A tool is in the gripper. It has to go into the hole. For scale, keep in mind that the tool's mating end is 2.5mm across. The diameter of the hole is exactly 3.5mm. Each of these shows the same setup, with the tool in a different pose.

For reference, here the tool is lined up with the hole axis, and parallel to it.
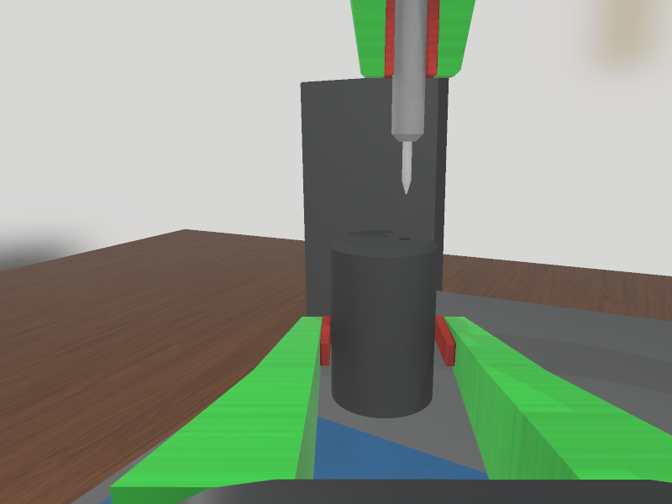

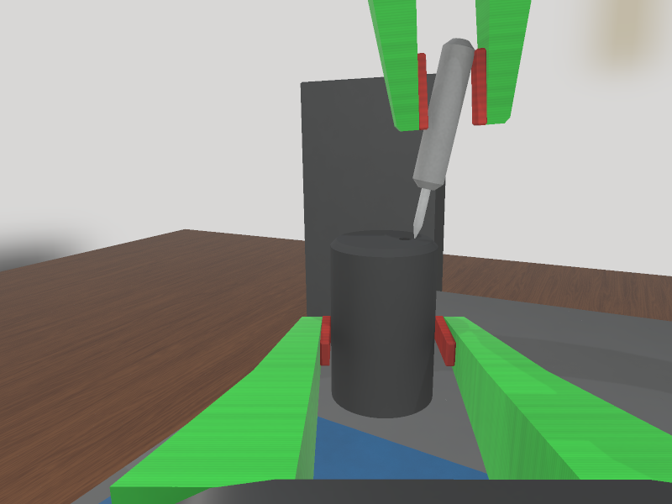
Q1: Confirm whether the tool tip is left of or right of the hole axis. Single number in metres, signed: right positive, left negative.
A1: +0.003
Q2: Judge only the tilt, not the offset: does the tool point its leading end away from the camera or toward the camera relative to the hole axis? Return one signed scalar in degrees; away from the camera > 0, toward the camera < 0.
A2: -3
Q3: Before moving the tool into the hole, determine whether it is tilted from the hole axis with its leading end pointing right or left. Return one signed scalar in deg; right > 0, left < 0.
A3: -11
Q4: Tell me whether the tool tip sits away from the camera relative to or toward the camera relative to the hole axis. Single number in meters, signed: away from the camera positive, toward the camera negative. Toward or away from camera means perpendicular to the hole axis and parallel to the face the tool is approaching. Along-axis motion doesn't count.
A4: 0.000

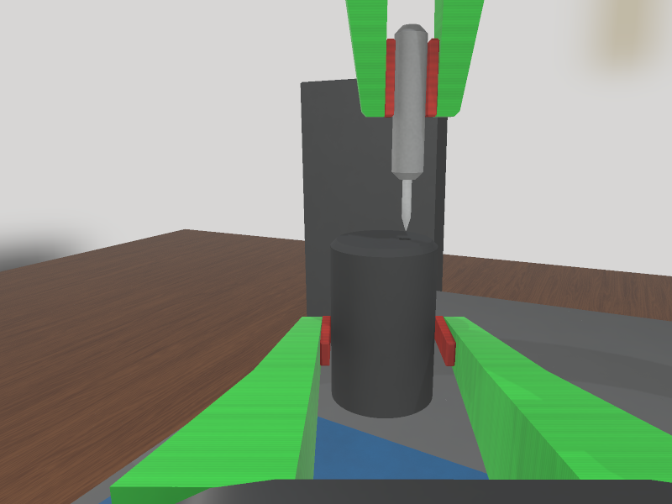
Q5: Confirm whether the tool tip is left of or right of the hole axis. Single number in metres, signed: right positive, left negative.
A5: 0.000
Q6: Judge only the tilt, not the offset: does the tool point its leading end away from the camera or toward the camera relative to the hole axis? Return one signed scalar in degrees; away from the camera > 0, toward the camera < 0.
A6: 0
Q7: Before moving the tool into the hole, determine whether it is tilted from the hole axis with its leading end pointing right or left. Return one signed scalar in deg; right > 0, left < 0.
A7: 0
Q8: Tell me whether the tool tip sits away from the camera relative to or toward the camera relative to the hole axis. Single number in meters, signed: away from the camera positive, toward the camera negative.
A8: 0.000
